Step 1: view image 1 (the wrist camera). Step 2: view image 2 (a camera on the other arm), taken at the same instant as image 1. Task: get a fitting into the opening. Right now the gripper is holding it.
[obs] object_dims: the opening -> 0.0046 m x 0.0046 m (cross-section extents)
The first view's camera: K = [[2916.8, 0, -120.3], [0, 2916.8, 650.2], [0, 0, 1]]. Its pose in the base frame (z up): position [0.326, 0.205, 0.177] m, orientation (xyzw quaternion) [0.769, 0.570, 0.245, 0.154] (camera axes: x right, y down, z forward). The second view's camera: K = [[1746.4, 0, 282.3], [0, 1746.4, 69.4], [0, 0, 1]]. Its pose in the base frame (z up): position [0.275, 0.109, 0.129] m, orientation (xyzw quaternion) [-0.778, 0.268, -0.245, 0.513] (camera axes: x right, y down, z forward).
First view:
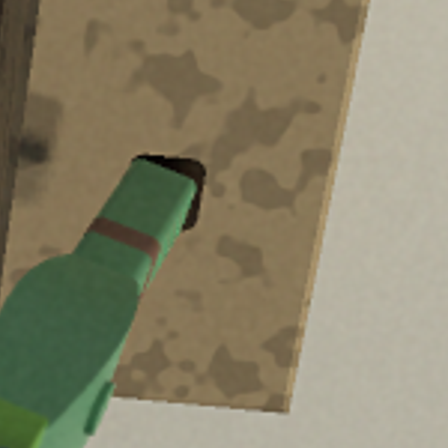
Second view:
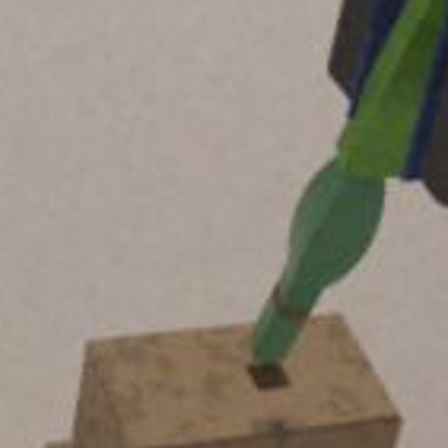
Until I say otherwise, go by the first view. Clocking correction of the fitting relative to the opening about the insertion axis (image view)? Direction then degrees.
CCW 10 deg
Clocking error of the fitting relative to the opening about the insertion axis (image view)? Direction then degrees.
CW 10 deg
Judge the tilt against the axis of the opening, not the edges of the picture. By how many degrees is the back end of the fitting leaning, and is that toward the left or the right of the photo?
16°, toward the left.
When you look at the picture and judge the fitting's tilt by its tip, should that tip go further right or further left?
The tip should go further left.
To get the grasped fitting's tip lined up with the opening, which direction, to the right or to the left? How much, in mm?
0.5 mm right
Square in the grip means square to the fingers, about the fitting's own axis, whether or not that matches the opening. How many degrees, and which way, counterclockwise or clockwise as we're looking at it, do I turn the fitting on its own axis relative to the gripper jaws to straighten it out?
16 degrees counterclockwise
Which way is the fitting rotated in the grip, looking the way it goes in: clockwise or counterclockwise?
clockwise
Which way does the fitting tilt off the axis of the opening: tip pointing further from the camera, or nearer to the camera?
Further
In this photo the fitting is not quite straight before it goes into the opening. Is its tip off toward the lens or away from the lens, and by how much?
Away from the lens, 5°
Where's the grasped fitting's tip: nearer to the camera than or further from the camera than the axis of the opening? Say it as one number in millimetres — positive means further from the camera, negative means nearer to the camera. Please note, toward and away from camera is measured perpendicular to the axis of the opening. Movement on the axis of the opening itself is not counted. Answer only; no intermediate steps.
-2.1
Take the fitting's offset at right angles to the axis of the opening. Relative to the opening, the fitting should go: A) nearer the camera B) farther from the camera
B
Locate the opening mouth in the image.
(163, 192)
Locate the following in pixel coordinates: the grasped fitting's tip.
(155, 198)
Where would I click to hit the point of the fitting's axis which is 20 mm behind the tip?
(73, 330)
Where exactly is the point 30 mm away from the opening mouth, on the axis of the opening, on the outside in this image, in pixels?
(213, 413)
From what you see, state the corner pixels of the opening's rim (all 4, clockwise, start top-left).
(131, 152), (208, 160), (195, 232), (120, 224)
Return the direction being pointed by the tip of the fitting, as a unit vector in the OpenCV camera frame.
[0.29, -0.47, 0.83]
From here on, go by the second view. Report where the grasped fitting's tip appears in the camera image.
(266, 348)
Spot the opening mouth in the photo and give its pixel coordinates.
(268, 375)
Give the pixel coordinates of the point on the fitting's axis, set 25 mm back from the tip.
(332, 225)
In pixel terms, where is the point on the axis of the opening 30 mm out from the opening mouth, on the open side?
(316, 173)
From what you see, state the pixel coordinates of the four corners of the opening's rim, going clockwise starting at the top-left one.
(244, 365), (279, 360), (292, 386), (257, 391)
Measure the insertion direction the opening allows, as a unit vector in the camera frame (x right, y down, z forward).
[-0.18, 0.84, 0.52]
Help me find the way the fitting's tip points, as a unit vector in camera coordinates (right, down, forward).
[-0.29, 0.64, 0.71]
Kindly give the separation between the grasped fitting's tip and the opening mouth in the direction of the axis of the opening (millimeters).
5.8
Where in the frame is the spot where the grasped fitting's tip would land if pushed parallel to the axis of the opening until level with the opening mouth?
(257, 384)
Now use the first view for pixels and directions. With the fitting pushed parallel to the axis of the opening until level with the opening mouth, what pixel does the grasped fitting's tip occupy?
(147, 162)
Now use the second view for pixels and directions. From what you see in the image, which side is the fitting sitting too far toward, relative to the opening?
The left
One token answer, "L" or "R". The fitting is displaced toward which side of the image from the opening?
L
